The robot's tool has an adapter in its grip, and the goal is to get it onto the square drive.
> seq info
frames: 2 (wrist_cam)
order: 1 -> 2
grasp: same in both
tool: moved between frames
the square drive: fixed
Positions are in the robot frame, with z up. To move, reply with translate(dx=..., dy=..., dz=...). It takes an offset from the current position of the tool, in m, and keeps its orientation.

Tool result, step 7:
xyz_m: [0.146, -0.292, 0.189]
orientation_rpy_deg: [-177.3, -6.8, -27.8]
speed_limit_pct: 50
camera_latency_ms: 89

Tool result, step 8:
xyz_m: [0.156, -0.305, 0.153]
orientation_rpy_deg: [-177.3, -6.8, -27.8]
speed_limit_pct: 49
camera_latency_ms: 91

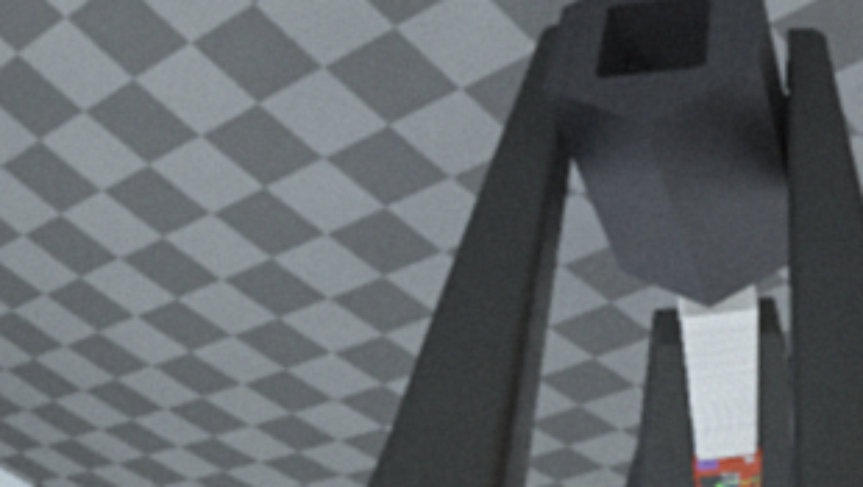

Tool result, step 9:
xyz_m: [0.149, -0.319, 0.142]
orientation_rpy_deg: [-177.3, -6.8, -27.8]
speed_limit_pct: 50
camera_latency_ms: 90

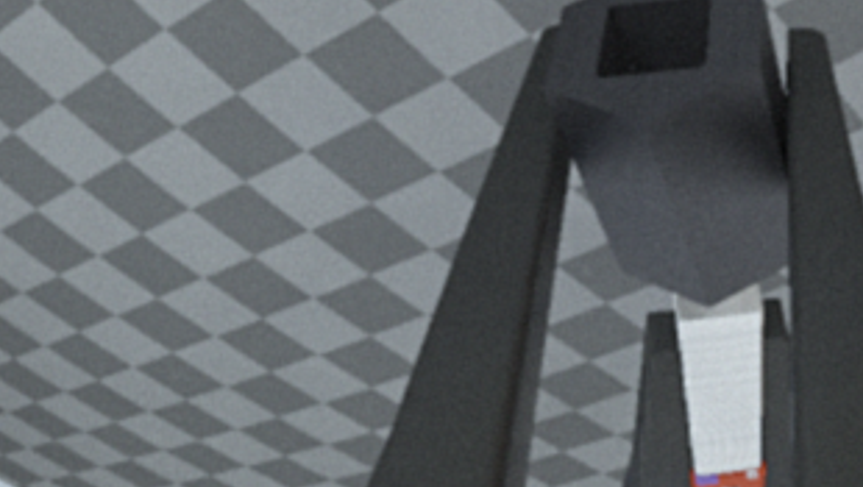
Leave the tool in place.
translate(dx=0.000, dy=0.000, dz=0.000)
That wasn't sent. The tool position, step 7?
[0.146, -0.292, 0.189]
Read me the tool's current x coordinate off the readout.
0.149 m
